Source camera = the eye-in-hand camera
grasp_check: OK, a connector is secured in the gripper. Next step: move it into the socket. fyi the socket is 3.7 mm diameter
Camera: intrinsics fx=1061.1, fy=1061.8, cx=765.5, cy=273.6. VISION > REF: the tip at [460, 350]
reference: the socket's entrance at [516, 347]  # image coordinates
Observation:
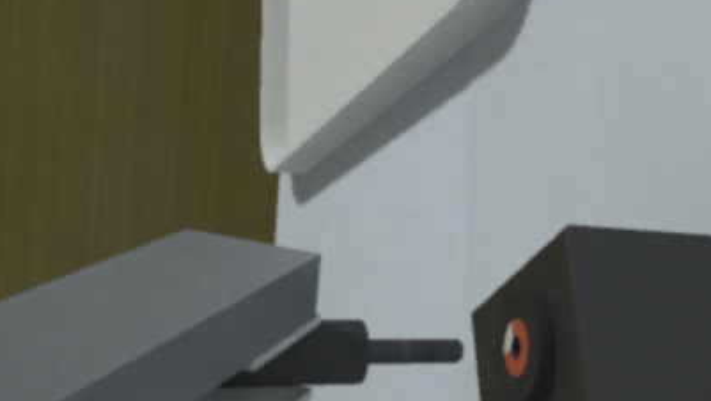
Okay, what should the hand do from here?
It's lined up and straight, so slide it straight in.
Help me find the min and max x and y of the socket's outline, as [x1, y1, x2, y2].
[511, 335, 521, 360]
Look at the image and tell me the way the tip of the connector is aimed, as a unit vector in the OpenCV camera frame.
[0.79, 0.03, 0.61]
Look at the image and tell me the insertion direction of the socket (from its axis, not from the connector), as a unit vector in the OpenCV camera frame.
[0.80, 0.04, 0.59]
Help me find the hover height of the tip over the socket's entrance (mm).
8.4
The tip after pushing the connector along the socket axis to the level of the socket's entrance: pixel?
[516, 350]
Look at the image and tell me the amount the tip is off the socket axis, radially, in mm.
0.5
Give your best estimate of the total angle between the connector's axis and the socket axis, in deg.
1.2
